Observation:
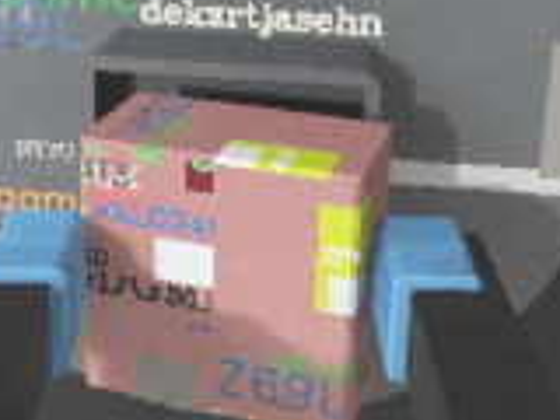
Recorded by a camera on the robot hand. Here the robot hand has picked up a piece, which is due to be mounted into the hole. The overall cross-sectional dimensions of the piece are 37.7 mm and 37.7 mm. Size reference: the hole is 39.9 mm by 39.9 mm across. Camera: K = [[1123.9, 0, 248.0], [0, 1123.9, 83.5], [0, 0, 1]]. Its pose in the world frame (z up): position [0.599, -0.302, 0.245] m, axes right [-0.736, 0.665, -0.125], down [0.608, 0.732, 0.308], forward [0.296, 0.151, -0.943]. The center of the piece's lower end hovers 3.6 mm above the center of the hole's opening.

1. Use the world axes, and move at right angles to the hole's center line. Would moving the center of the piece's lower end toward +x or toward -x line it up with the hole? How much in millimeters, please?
+x, 3.0 mm
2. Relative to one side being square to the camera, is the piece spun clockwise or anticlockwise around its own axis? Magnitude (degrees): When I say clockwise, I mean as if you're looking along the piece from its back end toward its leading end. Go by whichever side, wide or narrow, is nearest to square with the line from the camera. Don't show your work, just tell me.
Anticlockwise, 31°
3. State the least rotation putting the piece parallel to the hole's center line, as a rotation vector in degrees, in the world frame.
[-7, -8, 0]
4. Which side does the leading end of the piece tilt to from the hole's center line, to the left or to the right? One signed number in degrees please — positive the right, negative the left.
10
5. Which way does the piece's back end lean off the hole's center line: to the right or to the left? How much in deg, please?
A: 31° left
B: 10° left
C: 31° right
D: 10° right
B
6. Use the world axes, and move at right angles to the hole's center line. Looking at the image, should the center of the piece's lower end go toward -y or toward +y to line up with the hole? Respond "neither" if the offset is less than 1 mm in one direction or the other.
-y
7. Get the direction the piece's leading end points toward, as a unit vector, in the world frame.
[-0.14, 0.12, -0.98]
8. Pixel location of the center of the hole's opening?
(225, 204)
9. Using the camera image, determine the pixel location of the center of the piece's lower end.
(259, 226)
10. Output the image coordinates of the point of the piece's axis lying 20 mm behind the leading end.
(214, 289)
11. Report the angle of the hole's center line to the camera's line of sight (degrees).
26°
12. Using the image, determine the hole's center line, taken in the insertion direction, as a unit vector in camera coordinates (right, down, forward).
[0.12, -0.31, 0.94]
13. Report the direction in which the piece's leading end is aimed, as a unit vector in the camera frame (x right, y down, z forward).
[0.31, -0.30, 0.90]
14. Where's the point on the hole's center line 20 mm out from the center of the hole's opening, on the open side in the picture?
(204, 265)
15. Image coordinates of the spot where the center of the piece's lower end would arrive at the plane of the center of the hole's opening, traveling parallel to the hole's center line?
(262, 216)
